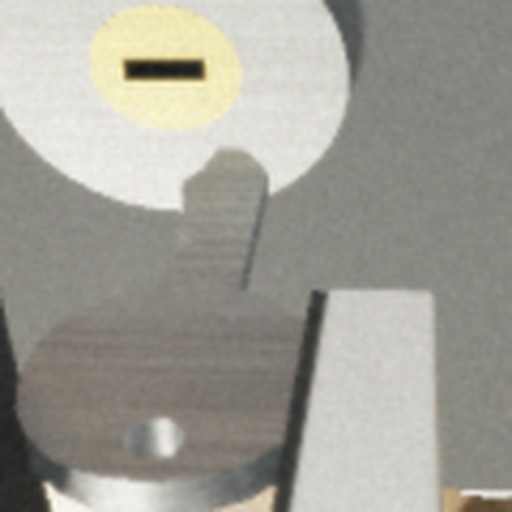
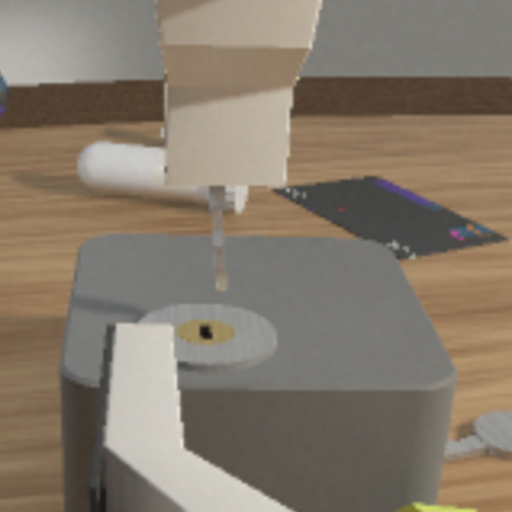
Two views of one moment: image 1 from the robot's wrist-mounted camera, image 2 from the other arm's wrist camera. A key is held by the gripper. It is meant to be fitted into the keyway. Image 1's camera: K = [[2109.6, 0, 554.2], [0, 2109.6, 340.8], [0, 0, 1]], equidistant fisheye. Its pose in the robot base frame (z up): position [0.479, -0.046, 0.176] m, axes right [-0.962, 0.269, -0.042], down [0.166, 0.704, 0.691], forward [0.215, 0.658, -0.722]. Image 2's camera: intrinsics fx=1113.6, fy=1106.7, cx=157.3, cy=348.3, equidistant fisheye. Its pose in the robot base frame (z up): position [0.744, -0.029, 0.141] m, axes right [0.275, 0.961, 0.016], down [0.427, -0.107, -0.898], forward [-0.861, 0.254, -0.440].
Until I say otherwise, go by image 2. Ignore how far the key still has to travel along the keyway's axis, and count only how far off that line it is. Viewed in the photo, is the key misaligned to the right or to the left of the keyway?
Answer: Right

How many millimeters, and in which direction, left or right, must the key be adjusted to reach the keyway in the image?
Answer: 3.0 mm, left

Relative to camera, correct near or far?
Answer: Near

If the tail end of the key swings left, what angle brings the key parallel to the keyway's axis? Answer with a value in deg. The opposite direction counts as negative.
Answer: -5
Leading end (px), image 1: x=231, y=158
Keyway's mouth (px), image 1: x=164, y=68
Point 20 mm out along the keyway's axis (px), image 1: x=115, y=229
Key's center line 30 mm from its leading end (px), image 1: x=169, y=404
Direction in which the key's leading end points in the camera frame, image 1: [0.02, -0.62, 0.78]
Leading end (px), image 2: x=221, y=288
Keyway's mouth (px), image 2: x=205, y=331
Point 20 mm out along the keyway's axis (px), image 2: x=209, y=243
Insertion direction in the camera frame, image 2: [-0.02, 0.90, 0.44]
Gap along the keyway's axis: 7.3 mm
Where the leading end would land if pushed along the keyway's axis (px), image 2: x=220, y=319
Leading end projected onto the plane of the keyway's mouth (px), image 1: x=245, y=103
